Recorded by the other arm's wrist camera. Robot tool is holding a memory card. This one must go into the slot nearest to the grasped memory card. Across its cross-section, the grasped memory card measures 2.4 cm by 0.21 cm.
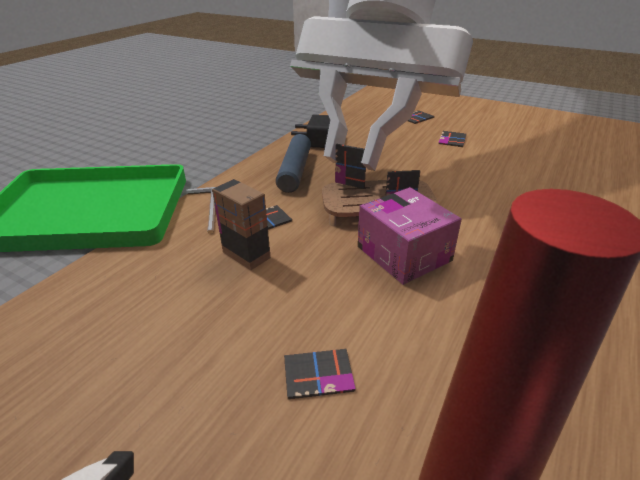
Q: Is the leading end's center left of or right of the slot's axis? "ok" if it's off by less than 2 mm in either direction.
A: Left

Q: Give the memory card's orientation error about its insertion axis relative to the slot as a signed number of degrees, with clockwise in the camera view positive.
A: 30°

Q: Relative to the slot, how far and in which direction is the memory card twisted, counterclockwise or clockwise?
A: It's twisted 30° clockwise.

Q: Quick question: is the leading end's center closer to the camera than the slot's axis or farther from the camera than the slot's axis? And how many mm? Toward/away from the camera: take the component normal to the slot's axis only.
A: Farther, 2 mm

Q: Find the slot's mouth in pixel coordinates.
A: [354, 188]

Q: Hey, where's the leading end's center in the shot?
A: [349, 185]

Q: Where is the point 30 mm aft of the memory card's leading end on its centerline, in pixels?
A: [351, 149]

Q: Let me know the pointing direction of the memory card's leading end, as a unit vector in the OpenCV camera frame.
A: [0.01, 0.82, 0.58]

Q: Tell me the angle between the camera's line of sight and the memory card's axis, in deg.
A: 61°

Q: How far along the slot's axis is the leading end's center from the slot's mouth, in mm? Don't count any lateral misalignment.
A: 2 mm

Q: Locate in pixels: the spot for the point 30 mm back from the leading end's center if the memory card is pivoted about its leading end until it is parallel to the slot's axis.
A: [351, 149]

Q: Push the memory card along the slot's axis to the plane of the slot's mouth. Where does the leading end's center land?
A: [349, 187]

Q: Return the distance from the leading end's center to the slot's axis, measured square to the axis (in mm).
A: 4 mm
